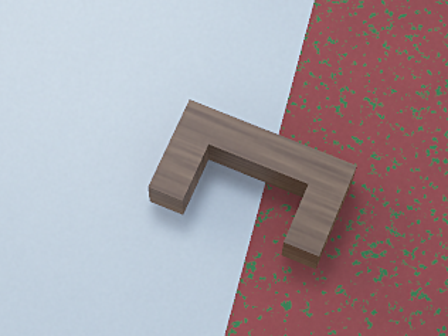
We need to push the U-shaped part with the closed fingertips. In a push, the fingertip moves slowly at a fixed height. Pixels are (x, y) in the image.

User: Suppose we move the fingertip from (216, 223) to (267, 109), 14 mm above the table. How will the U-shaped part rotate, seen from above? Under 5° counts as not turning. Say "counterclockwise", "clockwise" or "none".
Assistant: clockwise
